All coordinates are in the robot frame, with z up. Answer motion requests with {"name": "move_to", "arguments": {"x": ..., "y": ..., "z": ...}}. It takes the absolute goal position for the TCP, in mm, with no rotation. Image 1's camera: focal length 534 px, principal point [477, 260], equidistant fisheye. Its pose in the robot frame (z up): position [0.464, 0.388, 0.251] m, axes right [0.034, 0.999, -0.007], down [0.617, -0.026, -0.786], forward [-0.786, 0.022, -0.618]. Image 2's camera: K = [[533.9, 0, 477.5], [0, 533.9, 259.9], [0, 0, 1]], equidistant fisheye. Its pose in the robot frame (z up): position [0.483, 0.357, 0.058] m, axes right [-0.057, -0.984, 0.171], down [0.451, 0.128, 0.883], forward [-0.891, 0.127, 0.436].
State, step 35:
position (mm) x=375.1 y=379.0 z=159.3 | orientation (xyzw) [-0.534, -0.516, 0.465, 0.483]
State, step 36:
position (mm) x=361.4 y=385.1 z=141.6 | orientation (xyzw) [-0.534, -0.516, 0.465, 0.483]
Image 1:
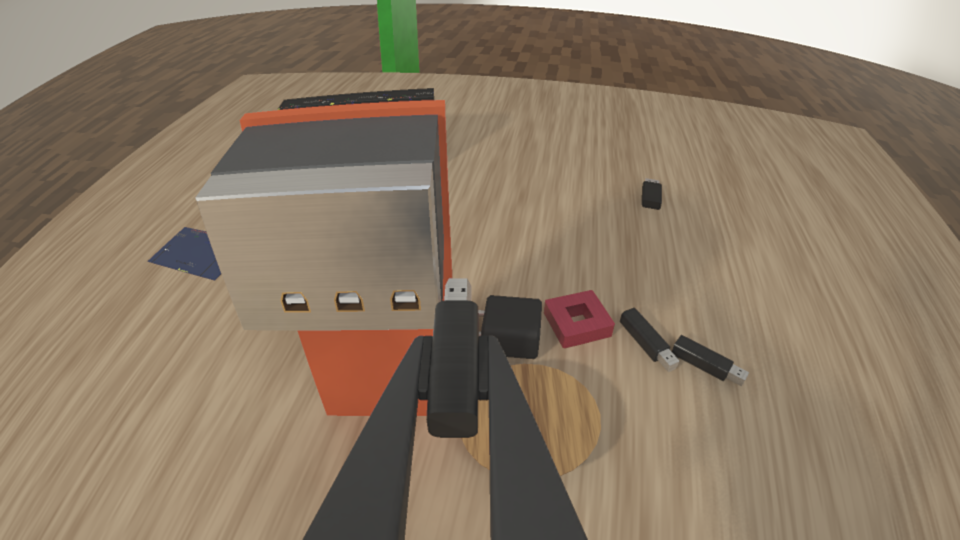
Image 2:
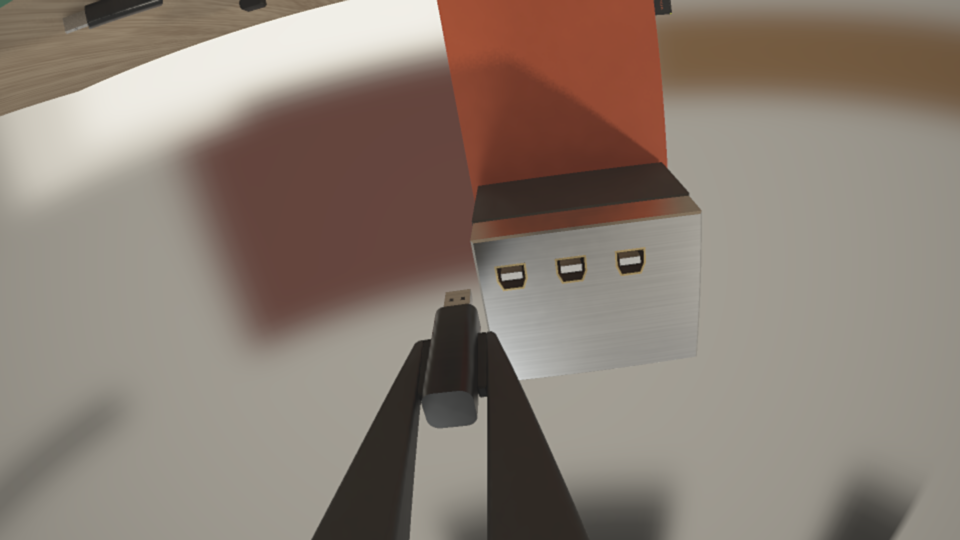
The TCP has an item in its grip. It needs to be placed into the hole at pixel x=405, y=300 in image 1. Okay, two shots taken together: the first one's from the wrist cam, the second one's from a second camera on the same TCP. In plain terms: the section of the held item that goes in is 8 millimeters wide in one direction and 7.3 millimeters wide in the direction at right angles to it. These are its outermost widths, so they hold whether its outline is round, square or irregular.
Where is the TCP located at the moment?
x=361.4 y=385.1 z=141.6
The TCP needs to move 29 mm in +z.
{"name": "move_to", "arguments": {"x": 361.4, "y": 385.1, "z": 170.6}}
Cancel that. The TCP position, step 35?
x=375.1 y=379.0 z=159.3
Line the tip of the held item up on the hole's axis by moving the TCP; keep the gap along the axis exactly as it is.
{"name": "move_to", "arguments": {"x": 361.4, "y": 367.8, "z": 136.0}}
